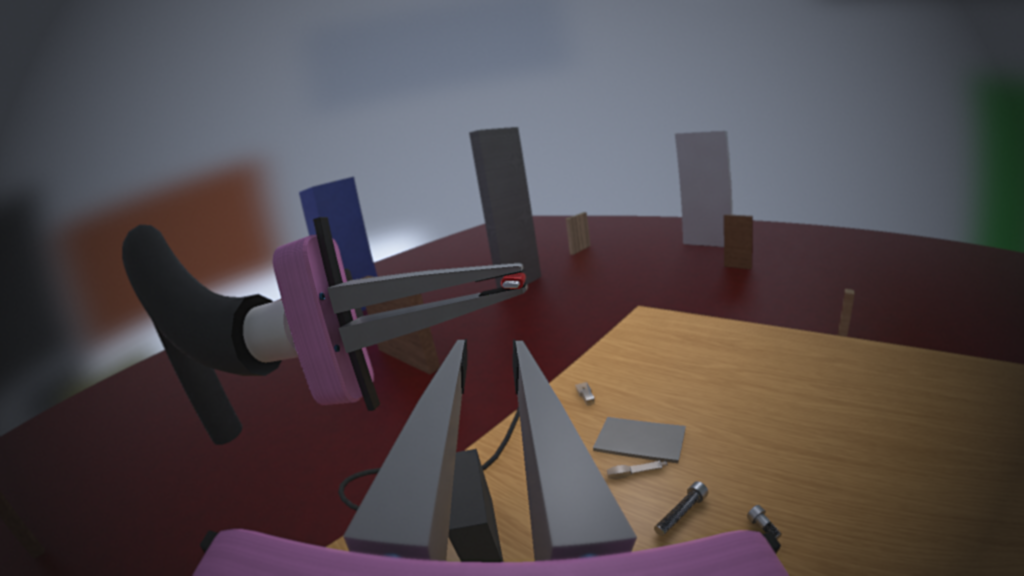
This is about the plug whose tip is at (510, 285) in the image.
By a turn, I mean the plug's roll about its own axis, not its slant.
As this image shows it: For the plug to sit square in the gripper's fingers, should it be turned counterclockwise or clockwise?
counterclockwise

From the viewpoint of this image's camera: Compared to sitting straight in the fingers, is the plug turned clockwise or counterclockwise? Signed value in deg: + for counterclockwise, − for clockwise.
-14
